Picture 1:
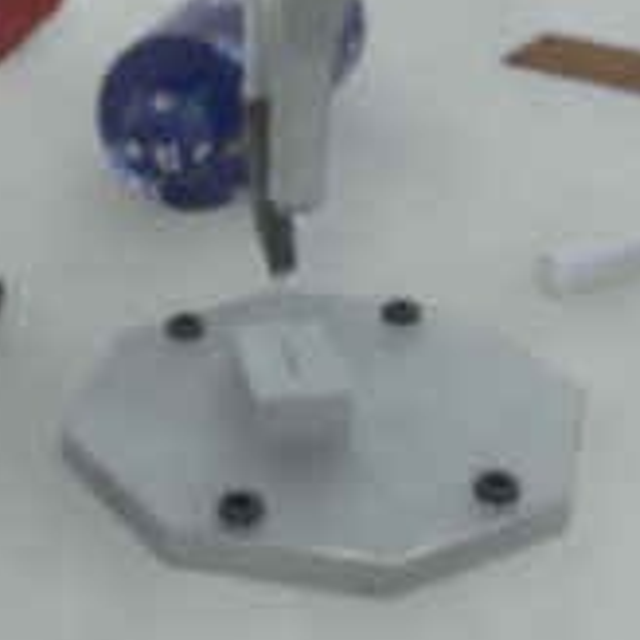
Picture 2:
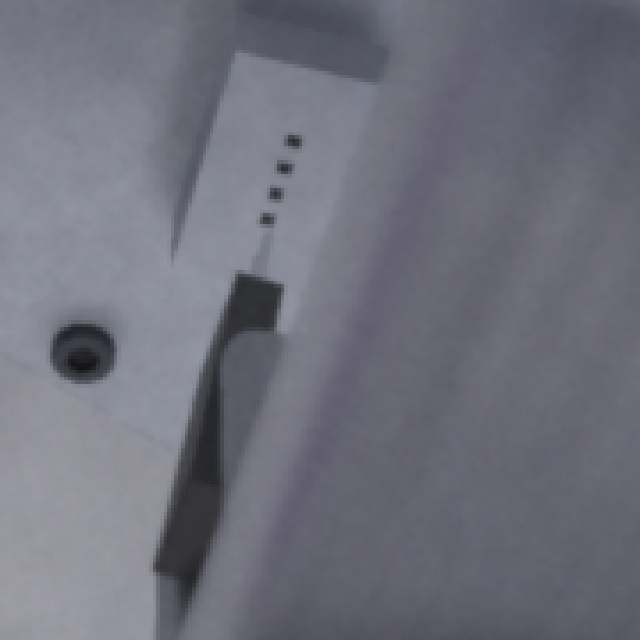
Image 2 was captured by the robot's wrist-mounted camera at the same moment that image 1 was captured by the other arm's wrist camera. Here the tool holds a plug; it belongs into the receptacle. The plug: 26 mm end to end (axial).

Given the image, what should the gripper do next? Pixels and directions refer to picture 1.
Swing the plug's tail end 6° right and 12° away from the camera, pivoting on its tip. Move the plug 1.7 mm right and 2.0 mm away from the camera. Then slide it straight in.

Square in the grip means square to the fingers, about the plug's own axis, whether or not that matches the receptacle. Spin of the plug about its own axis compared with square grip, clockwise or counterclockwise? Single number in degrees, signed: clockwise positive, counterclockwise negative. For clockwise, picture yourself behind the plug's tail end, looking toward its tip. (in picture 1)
1

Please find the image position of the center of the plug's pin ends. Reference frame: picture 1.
[279, 288]

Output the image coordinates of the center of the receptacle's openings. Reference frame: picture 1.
[289, 357]

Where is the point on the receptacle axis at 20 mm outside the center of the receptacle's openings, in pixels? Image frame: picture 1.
[294, 222]

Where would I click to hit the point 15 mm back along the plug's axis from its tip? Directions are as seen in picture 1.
[270, 193]

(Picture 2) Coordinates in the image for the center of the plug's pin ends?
[254, 271]

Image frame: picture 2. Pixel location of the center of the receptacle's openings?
[280, 182]

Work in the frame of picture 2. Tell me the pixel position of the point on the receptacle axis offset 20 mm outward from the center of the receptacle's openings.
[291, 328]

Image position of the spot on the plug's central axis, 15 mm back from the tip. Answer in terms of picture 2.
[222, 414]

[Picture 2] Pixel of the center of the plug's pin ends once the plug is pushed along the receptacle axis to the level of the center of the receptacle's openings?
[250, 192]

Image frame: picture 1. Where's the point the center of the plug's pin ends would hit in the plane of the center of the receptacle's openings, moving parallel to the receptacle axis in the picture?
[276, 364]
